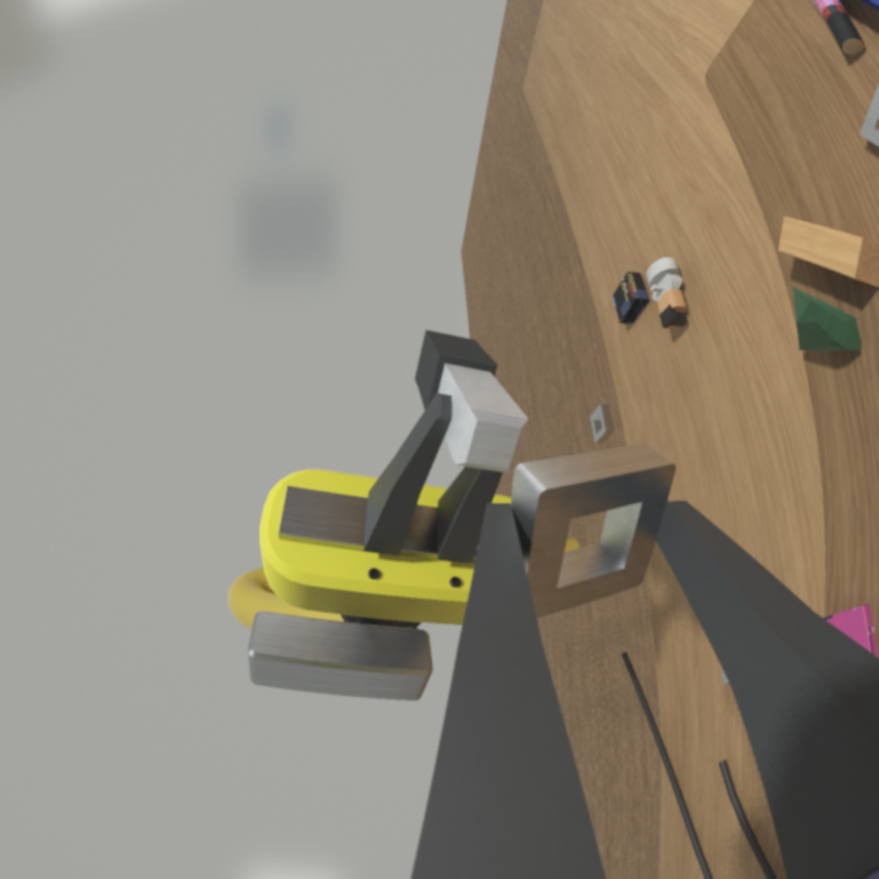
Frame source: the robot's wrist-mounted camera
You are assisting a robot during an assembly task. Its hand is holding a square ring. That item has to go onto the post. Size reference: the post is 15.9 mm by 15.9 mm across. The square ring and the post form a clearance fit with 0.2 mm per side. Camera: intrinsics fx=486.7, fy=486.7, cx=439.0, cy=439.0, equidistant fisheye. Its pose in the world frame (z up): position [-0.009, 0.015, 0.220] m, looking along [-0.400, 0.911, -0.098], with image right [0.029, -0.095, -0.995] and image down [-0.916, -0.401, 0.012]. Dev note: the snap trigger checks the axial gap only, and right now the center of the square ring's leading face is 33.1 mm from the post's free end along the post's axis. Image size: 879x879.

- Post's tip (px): (493,445)
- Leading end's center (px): (574,519)
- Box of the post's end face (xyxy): [465, 419, 521, 469]
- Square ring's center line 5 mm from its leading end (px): (587,533)
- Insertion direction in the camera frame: [-0.13, -0.40, 0.91]
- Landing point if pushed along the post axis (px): (528,450)

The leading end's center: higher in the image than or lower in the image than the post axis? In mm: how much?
Lower, 2 mm

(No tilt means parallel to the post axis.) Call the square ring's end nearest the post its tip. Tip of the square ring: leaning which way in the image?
Left

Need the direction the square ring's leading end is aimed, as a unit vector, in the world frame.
[0.03, 0.98, 0.21]

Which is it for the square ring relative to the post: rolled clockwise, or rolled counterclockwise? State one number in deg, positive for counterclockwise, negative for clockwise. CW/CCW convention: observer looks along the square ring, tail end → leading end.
13

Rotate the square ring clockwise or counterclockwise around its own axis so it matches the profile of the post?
Clockwise

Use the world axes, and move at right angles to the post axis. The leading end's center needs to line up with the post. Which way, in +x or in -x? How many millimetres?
+x, 2 mm

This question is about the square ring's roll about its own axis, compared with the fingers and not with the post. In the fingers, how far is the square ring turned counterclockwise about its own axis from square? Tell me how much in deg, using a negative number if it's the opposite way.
-1

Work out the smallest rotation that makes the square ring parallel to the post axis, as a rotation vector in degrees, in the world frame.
[-10, 0, 2]

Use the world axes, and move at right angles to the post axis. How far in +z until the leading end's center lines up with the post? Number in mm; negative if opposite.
10

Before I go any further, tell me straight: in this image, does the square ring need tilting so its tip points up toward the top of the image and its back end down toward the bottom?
No

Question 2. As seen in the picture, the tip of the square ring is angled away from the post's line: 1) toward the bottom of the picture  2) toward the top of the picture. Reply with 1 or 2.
2
